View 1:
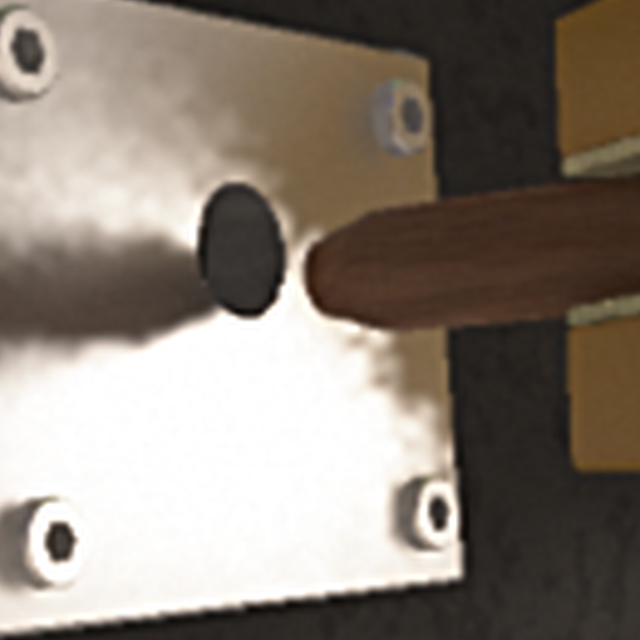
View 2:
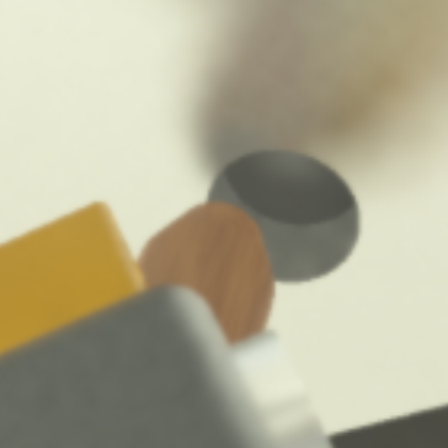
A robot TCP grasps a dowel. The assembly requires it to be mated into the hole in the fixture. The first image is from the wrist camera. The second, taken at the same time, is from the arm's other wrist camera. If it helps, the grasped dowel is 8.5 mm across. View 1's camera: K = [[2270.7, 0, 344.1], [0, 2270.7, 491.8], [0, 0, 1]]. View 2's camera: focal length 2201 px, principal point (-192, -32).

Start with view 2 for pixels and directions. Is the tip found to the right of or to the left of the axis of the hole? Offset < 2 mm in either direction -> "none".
Left

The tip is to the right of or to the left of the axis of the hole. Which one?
Left

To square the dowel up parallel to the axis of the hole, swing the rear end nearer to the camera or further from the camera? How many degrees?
0°

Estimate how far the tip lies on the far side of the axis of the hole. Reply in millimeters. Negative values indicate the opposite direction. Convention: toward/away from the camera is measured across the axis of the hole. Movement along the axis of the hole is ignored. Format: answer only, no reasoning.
-0.3
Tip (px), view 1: (325, 278)
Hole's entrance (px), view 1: (243, 252)
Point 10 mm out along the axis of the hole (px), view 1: (357, 234)
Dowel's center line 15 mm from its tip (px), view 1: (510, 256)
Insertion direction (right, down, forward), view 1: [-0.80, 0.06, 0.60]
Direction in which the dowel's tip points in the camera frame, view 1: [-0.81, 0.04, 0.58]
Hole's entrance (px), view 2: (282, 217)
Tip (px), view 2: (218, 239)
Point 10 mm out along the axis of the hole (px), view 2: (262, 300)
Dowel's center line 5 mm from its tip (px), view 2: (204, 281)
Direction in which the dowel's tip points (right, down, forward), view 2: [0.33, -0.40, 0.86]
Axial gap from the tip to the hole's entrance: 5.1 mm
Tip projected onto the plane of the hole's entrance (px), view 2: (230, 199)
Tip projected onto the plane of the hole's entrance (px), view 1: (268, 286)
